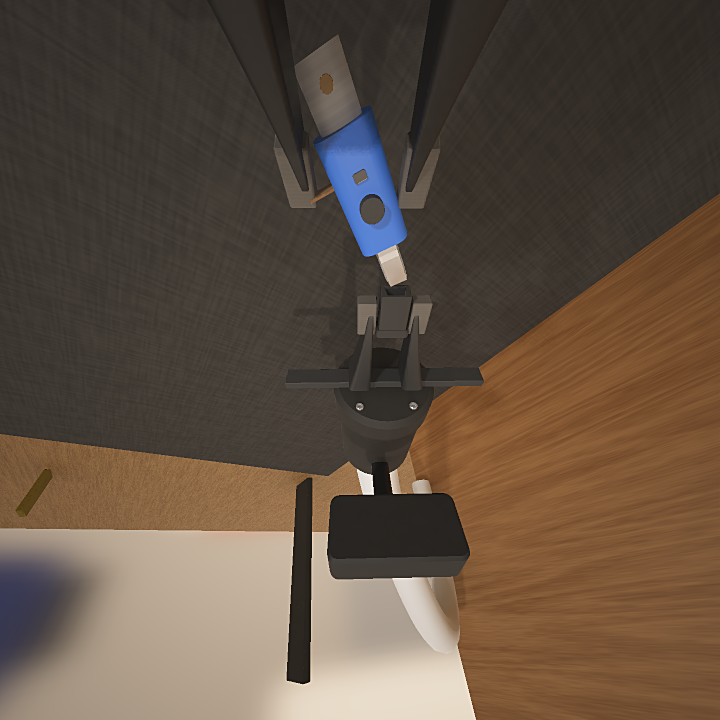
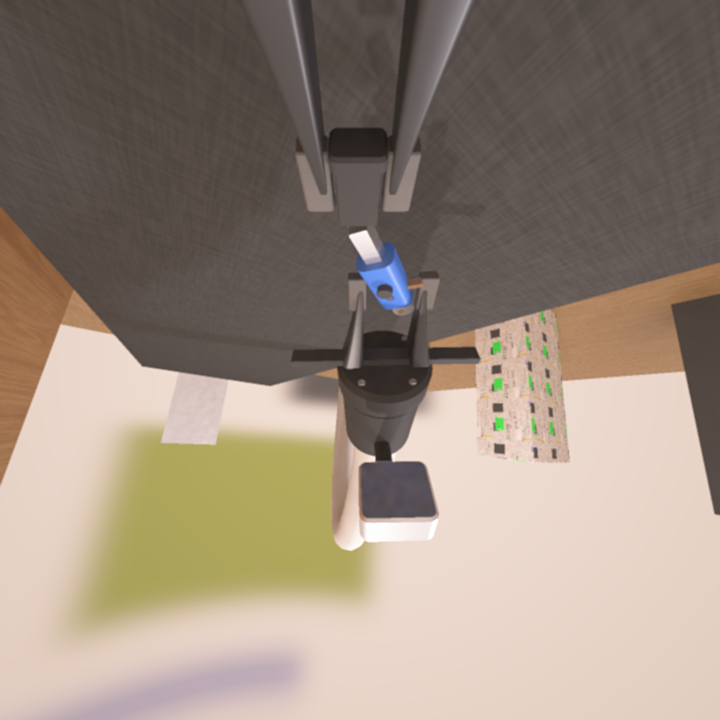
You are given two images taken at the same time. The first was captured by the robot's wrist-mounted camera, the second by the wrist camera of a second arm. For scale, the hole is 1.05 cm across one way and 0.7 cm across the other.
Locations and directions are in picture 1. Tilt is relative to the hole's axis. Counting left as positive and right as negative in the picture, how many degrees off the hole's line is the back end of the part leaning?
23°
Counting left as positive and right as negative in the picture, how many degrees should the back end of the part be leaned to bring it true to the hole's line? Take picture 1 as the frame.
-23°
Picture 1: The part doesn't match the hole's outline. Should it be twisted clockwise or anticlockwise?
clockwise
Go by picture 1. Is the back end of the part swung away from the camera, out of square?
No
